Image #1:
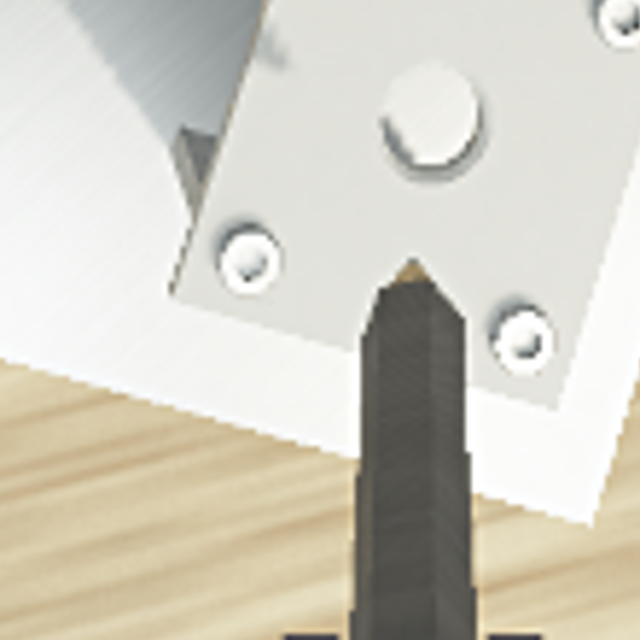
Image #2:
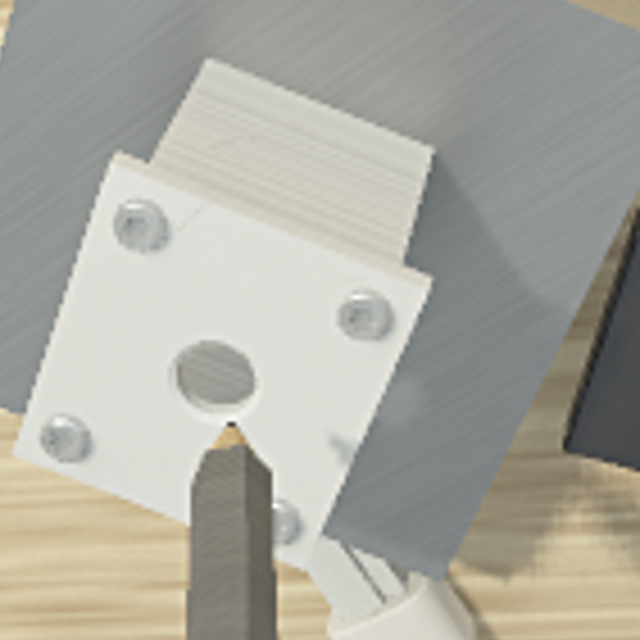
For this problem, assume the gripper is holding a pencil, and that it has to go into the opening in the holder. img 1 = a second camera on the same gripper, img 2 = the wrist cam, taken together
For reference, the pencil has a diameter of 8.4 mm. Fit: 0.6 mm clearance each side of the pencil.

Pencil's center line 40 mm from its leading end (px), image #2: (231, 620)
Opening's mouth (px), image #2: (214, 383)
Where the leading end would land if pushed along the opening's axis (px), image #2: (262, 342)
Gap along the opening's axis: 19 mm
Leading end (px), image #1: (413, 263)
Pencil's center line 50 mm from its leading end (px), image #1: (413, 572)
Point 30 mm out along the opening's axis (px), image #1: (505, 228)
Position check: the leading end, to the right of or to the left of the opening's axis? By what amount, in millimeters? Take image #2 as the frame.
Right, 3 mm
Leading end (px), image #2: (231, 424)
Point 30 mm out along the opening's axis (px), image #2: (158, 520)
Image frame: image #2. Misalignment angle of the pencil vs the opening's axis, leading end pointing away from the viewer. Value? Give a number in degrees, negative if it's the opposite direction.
7
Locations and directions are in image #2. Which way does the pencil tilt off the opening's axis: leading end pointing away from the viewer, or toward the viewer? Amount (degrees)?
Away, 7°
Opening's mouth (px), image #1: (434, 123)
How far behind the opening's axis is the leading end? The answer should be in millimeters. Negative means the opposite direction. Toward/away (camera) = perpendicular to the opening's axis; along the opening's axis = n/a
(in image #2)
-7
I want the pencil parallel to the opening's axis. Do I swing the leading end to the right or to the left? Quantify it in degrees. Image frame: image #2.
Right, 9°
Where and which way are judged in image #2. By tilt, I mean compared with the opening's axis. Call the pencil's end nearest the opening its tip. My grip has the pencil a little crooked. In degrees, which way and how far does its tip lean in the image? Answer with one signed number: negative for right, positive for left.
9°
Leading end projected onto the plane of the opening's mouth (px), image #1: (374, 193)
